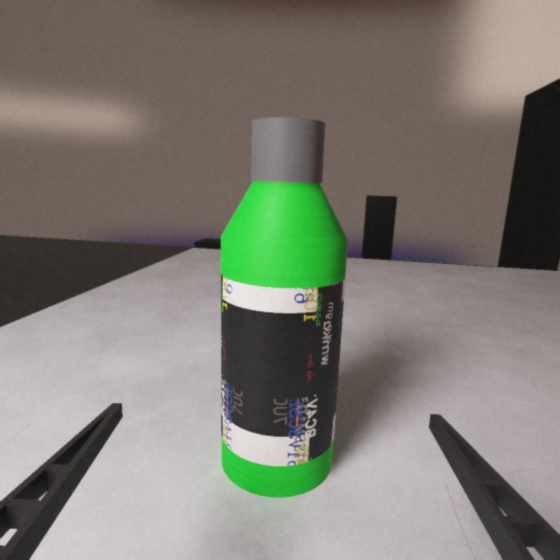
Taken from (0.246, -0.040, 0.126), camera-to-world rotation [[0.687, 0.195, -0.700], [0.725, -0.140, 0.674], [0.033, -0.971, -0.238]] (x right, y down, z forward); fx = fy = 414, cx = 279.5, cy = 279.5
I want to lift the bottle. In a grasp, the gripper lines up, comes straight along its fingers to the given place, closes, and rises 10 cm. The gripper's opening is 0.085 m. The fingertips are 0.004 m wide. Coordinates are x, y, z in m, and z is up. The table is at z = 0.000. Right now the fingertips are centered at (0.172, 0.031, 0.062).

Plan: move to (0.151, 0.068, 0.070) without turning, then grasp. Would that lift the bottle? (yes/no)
no

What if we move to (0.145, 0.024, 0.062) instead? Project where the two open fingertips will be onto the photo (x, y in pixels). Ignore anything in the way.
(64, 381) and (335, 391)

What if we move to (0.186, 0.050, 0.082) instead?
(206, 339) and (517, 350)

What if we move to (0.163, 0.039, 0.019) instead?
(141, 507) and (398, 516)
